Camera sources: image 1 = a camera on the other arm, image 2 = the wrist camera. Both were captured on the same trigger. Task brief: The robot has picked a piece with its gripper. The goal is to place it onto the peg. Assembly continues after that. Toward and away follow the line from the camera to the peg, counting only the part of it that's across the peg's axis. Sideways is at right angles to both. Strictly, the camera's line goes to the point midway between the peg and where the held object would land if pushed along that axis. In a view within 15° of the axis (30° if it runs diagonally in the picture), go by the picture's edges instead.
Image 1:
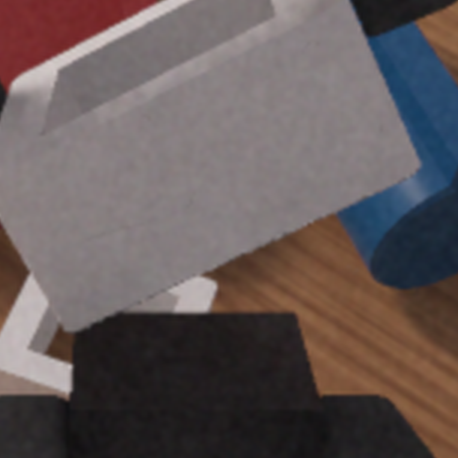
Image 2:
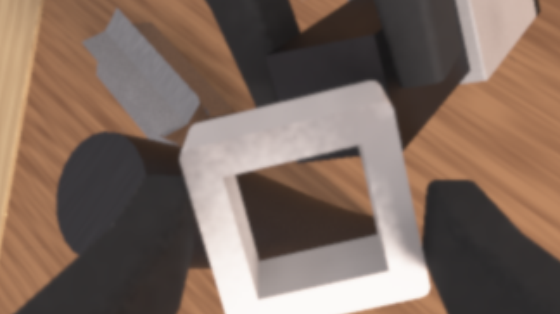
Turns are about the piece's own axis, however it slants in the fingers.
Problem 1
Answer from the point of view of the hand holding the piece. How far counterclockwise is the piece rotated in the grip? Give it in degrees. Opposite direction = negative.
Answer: 15

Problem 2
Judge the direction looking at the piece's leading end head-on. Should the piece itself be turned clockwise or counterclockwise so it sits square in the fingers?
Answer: Counterclockwise

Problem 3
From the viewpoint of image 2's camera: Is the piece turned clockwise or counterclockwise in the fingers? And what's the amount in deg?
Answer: Counterclockwise, 15°

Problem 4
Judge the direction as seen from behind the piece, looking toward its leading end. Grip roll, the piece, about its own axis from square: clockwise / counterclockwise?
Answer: Counterclockwise
